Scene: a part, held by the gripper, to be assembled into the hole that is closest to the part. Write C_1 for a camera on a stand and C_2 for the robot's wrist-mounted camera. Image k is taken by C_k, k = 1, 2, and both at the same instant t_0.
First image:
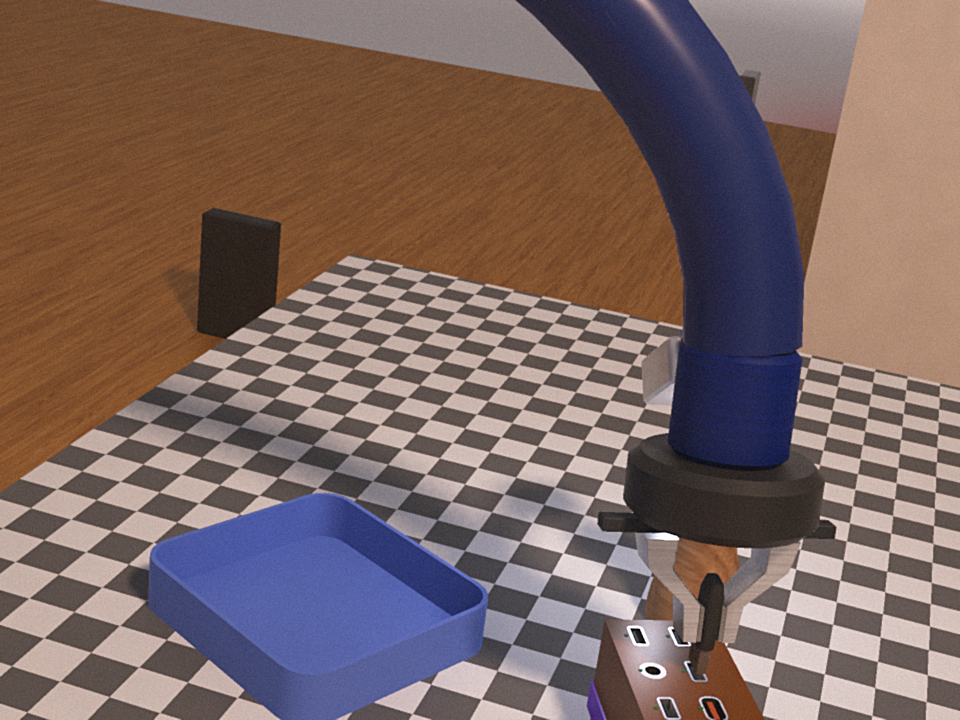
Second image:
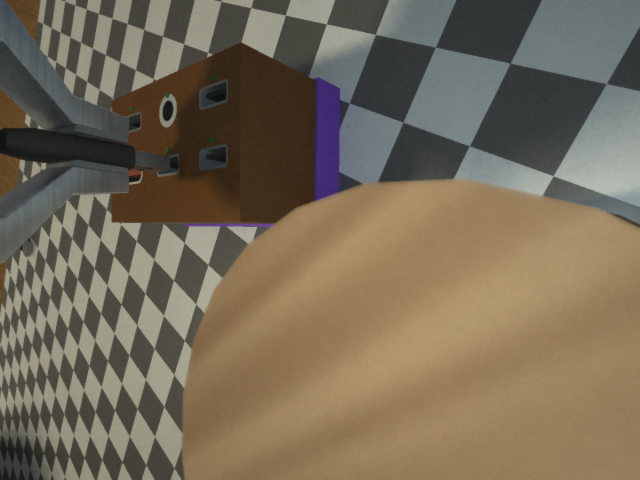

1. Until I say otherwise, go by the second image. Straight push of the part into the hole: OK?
Yes. It's lined up and straight, so slide it straight in.
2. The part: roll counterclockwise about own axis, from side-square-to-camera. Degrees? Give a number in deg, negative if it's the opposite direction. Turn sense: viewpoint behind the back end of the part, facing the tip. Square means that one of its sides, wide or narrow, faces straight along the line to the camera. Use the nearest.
10
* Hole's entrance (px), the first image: (695, 671)
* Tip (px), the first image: (696, 666)
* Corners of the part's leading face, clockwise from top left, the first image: (687, 657), (698, 657), (706, 674), (695, 674)
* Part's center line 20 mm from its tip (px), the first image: (705, 626)
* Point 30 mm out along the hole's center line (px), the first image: (708, 611)
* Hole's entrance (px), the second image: (167, 165)
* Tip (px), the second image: (161, 164)
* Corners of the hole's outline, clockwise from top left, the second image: (158, 160), (178, 156), (177, 171), (158, 174)
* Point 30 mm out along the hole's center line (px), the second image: (69, 151)
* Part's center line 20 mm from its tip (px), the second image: (98, 155)
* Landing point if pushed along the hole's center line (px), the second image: (168, 165)
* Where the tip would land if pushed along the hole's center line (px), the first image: (695, 671)
